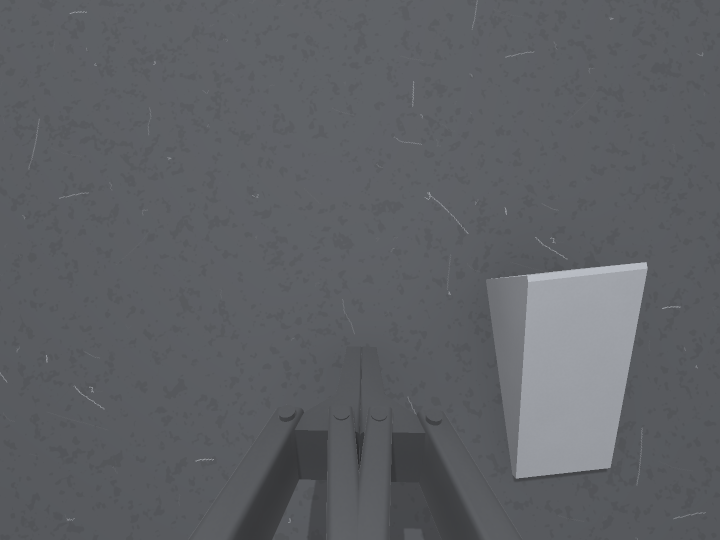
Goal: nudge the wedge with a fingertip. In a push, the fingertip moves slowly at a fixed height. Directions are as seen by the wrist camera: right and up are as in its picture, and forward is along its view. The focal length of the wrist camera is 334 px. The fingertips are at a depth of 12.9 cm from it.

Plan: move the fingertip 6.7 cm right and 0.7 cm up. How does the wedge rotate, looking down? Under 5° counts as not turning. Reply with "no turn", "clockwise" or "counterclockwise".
no turn
